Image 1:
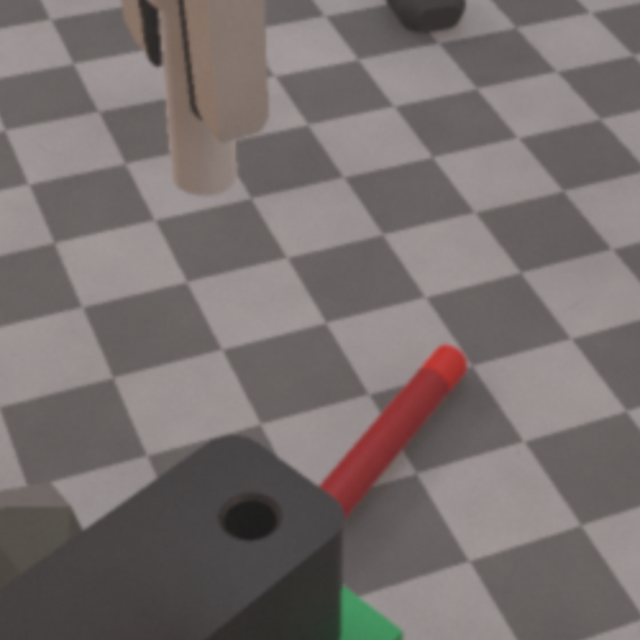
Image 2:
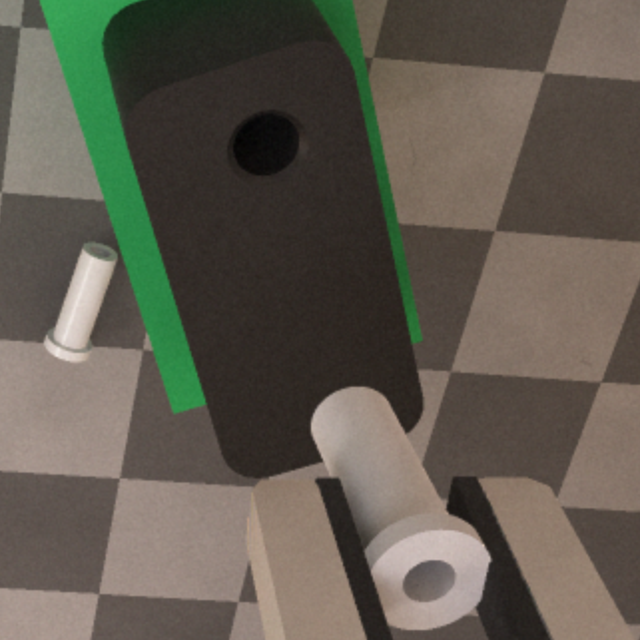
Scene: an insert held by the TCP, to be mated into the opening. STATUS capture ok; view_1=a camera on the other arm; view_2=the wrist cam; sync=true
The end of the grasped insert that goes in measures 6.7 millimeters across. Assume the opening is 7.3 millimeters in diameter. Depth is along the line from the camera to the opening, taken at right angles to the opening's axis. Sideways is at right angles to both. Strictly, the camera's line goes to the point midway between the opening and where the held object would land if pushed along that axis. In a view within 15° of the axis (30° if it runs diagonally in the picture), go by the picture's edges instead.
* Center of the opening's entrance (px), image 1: [250, 516]
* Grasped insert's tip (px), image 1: [204, 175]
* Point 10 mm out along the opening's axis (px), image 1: [246, 466]
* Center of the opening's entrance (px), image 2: [267, 148]
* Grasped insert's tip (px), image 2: [351, 421]
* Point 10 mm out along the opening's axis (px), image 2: [284, 187]
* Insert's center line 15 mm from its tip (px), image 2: [403, 529]
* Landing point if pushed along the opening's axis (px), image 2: [245, 161]
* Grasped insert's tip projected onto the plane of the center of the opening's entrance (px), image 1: [233, 508]

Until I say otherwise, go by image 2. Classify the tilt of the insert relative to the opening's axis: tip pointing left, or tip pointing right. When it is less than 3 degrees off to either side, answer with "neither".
neither

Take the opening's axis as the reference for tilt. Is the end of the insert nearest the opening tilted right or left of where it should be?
left

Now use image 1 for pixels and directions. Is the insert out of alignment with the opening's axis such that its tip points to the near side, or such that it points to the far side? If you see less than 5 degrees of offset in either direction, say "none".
none
